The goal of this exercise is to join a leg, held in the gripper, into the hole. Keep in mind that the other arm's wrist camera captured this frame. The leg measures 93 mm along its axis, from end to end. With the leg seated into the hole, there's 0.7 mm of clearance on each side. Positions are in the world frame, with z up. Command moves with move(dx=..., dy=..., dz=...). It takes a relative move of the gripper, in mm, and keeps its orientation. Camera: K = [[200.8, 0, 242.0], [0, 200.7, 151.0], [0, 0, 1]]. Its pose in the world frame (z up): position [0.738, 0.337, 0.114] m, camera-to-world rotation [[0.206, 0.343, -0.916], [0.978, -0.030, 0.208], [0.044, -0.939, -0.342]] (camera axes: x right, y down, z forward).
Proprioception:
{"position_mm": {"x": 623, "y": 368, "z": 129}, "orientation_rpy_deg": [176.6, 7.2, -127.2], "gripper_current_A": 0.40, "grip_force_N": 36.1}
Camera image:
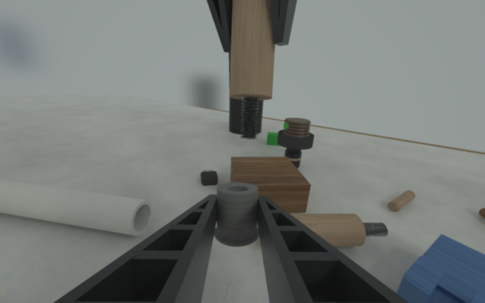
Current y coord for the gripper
368 mm
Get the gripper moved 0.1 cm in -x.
move(dx=-1, dy=0, dz=0)
